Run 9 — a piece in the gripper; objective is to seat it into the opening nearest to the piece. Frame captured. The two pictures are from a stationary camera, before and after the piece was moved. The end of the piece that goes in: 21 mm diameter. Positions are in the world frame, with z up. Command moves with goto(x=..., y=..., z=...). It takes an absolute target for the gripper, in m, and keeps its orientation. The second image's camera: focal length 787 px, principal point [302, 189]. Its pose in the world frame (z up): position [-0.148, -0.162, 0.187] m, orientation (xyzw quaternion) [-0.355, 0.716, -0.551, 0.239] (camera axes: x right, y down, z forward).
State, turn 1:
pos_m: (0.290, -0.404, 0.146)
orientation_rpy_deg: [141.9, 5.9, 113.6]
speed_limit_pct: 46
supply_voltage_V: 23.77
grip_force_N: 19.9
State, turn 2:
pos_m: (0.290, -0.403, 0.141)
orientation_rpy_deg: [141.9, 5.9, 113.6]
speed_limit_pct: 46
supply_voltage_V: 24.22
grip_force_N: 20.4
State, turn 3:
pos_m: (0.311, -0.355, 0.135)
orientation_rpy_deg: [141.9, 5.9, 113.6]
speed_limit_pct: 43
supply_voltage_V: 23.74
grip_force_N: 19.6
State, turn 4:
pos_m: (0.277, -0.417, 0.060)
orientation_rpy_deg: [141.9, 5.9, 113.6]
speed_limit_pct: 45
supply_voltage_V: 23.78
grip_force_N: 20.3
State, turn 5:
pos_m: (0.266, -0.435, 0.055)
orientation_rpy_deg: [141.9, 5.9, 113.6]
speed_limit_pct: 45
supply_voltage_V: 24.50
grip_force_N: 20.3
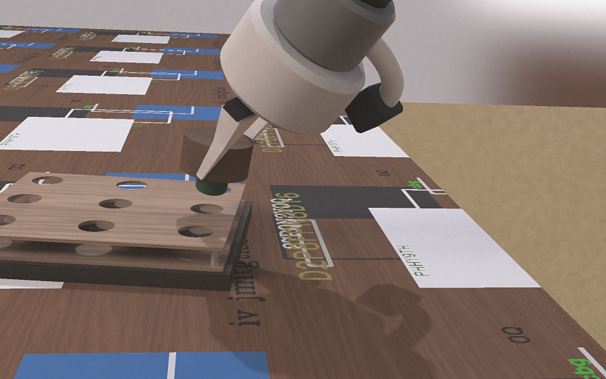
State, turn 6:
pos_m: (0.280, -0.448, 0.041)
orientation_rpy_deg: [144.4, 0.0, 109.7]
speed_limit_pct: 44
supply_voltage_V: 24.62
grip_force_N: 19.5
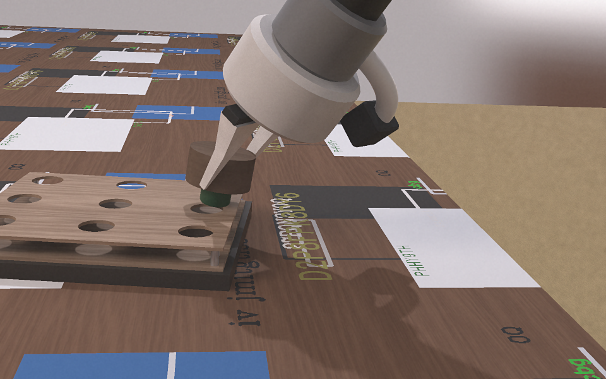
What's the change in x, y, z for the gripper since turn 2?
(-0.010, -0.045, -0.100)
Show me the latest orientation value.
[144.4, 0.0, 109.7]
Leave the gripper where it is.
goto(x=0.280, y=-0.448, z=0.041)
